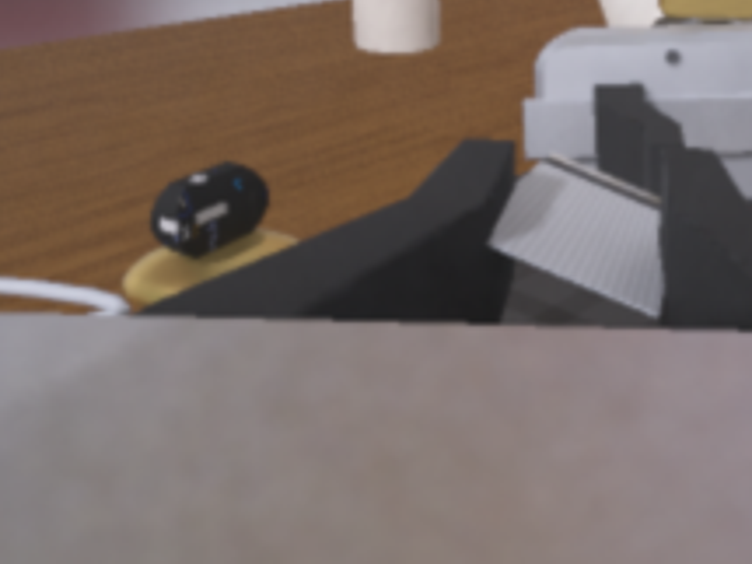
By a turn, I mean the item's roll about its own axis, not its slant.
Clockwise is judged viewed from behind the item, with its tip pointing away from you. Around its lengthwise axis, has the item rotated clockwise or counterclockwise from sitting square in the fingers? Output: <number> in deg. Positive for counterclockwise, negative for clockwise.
-20.3
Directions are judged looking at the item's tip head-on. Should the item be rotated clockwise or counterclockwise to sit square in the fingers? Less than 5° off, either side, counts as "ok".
Clockwise
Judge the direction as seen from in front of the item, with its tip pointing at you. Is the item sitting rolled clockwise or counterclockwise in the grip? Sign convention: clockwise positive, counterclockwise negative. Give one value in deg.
-20.3
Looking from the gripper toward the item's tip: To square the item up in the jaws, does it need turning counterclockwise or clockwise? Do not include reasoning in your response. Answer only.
Counterclockwise
